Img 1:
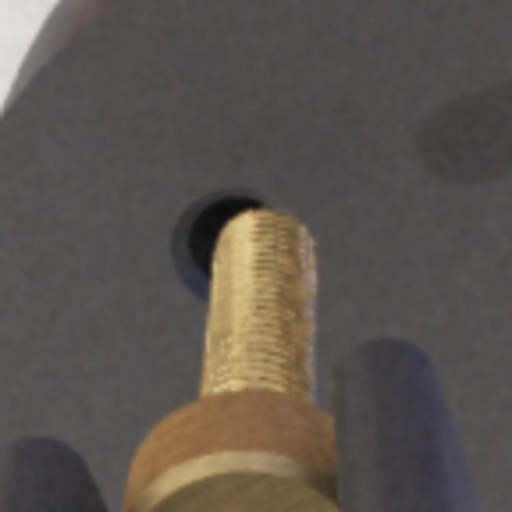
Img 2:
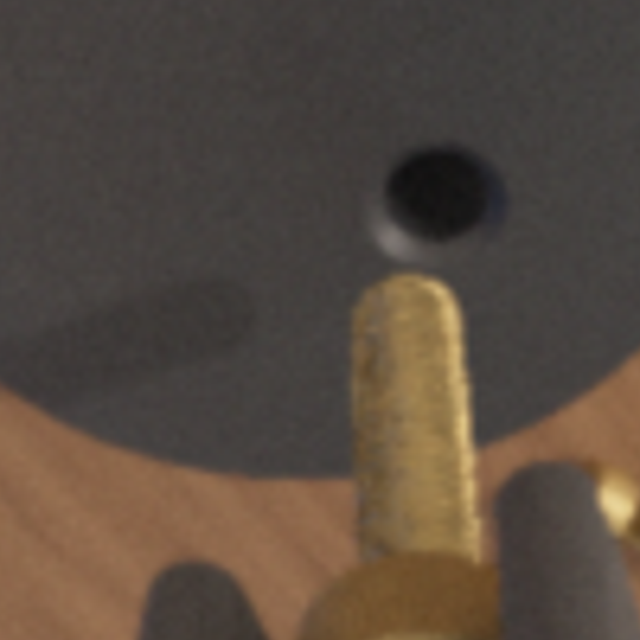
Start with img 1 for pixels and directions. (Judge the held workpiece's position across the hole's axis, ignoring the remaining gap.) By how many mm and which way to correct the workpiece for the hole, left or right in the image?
2.3 mm left
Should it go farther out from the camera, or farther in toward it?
Farther out from the camera, 4.4 mm.
